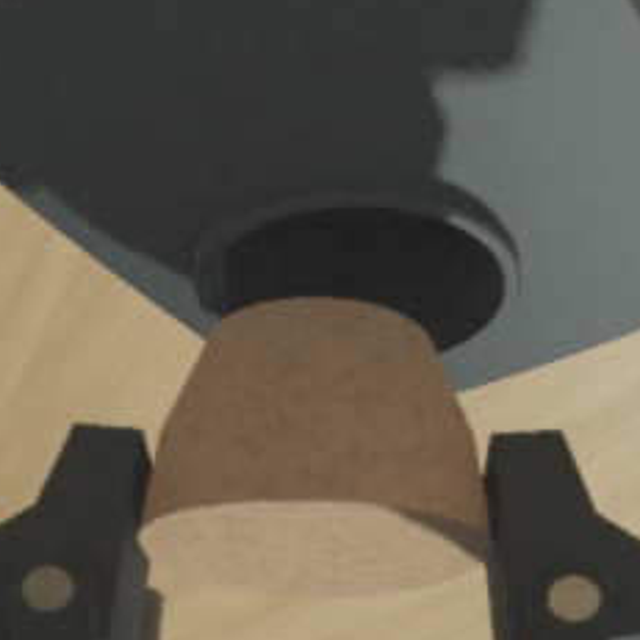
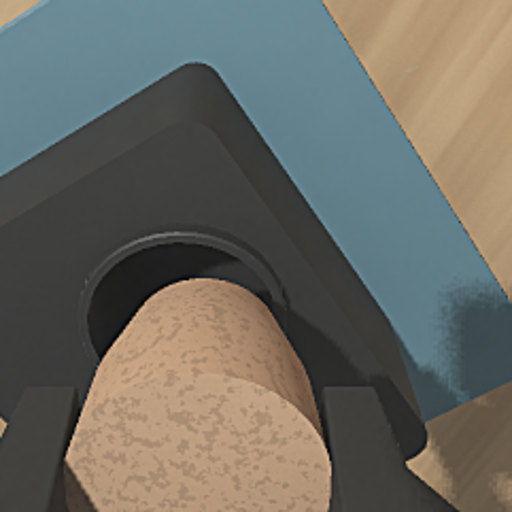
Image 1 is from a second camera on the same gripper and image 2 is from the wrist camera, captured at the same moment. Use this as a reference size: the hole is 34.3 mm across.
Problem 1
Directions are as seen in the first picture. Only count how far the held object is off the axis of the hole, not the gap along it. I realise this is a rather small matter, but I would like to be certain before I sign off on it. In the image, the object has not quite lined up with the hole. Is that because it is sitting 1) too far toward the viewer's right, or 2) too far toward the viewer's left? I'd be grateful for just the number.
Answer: 2
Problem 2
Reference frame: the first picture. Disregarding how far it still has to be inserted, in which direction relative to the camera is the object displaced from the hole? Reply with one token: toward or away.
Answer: away
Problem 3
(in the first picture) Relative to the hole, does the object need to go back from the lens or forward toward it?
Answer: Forward toward the lens, 2 mm.
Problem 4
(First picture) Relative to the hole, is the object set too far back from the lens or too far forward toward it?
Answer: Too far back from the lens, 2 mm.
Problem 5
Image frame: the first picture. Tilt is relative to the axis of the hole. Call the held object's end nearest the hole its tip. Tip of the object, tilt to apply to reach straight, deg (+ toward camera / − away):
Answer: -2.1°
